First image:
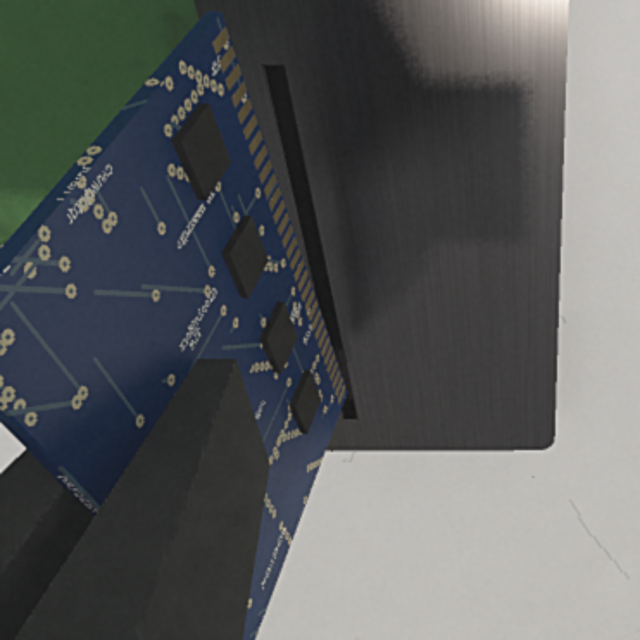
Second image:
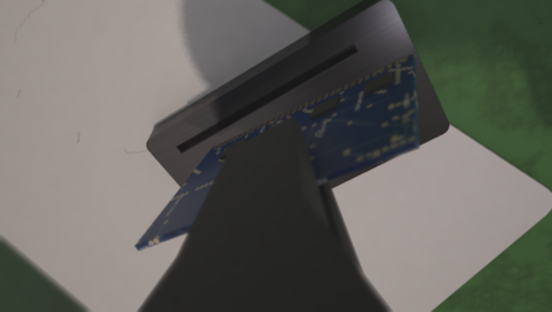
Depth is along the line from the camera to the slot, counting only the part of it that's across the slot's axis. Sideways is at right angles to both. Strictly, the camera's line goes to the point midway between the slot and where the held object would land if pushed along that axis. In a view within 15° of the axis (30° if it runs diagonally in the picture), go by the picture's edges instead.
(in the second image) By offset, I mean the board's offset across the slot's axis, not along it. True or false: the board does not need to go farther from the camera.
False

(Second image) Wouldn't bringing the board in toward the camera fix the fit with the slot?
No

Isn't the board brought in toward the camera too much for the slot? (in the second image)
Yes

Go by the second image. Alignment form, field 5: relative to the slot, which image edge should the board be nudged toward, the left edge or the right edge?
Left edge

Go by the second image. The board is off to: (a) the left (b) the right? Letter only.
b

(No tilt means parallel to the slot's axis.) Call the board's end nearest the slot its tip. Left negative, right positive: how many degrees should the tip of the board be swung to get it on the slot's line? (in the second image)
-14°

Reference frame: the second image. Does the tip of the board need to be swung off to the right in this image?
No.
